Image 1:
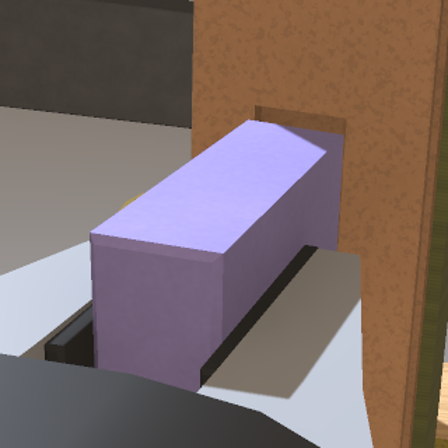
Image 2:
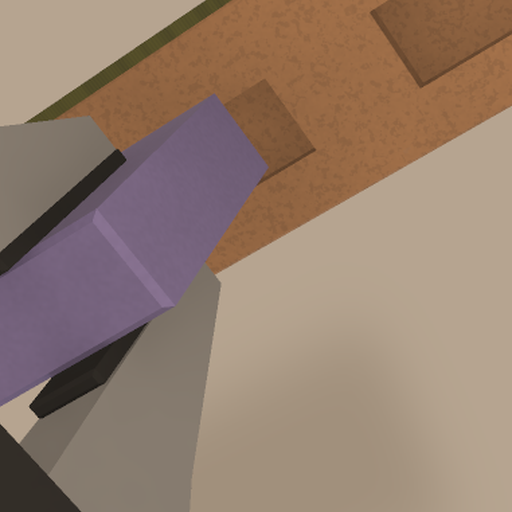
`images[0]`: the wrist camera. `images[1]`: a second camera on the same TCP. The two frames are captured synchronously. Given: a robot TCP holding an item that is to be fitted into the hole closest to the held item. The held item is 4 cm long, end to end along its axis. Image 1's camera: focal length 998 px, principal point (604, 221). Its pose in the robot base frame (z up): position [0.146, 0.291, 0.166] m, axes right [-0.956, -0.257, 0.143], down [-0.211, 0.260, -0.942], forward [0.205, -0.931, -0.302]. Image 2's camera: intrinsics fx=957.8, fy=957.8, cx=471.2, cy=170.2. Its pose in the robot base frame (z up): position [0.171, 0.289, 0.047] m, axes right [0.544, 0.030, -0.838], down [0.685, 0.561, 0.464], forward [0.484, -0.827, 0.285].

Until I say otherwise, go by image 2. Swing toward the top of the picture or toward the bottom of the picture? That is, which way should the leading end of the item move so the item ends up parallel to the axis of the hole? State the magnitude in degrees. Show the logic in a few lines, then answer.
Leading end at (169, 174)
30 mm back along its center line: (78, 273)
If it were straight, that would be at (62, 277)
The difference has a component of 4.6 px toward the top of the picture
At about 8.15 px/mm, that's 4.6 / 8.15 = 0.6 mm
Its rear end leans asin(0.6 / 30) = 1° that way, so its leading end points toward the bottom of the picture
Final answer: 1° up
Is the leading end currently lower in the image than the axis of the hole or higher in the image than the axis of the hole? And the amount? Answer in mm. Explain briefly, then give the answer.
Leading end at (169, 174), hole at (222, 156)
Gap along the axis ≈ 11.9 mm
Pushed straight in, it lands at (200, 144)
Its miss has a component of 12.0 px toward the top of the picture
Scale that way ≈ 6.23 px/mm
Offset = 12.0 / 6.23 = 1.9 mm
Final answer: 1.9 mm higher
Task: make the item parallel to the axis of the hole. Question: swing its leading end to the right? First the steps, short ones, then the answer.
Leading end at (169, 174)
30 mm back along its center line: (78, 273)
If it were straight, that would be at (62, 277)
The difference has a component of 16.6 px to the right
At about 8.67 px/mm, that's 16.6 / 8.67 = 1.9 mm
Its rear end leans asin(1.9 / 30) = 4° that way, so its leading end points to the left
Final answer: yes
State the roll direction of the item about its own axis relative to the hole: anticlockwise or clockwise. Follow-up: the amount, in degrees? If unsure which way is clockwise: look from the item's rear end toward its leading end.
1° clockwise
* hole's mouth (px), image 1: (296, 200)
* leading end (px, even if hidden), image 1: (294, 218)
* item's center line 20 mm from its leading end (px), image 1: (236, 280)
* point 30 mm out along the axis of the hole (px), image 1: (216, 273)
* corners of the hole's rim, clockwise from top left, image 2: (130, 163), (264, 78), (316, 150), (182, 229)
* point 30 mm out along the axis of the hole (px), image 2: (137, 245)
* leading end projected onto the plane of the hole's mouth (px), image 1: (319, 193)
